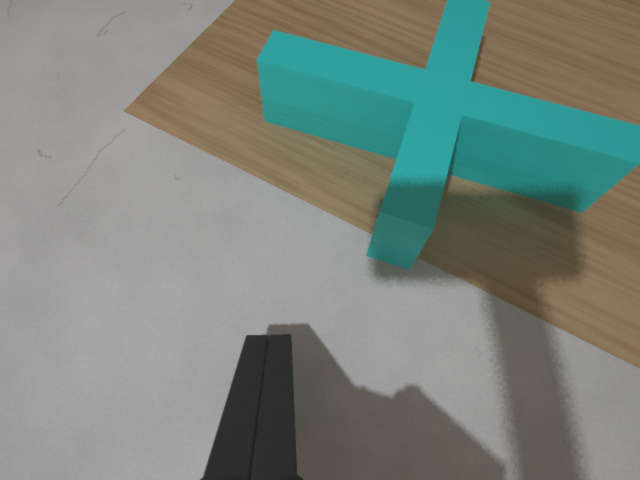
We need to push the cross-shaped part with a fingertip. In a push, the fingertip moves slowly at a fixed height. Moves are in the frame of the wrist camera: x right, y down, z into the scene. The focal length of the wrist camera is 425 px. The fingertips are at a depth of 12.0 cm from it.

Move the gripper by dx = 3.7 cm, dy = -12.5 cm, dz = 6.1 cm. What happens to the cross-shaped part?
It slides, and turns clockwise by about 30° (seen from above).
